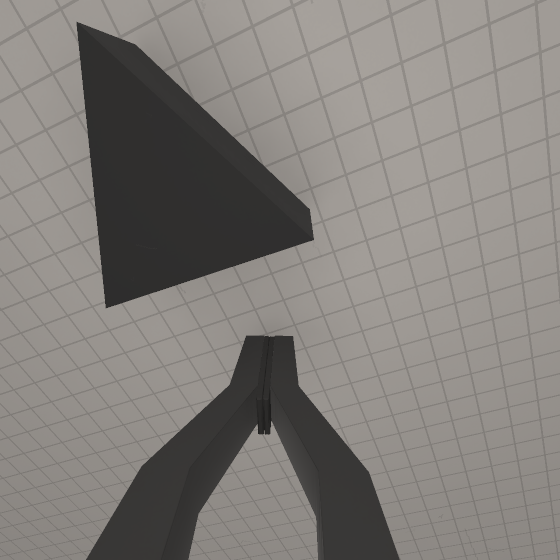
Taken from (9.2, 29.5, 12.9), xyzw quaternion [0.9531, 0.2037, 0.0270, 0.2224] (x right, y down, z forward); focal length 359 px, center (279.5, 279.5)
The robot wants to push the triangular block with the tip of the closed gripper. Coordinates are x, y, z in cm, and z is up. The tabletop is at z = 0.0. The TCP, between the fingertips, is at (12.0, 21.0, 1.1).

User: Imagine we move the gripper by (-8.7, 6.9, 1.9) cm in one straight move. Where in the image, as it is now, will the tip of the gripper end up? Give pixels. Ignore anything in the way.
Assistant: (49, 68)

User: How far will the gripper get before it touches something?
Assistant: About 3.7 cm
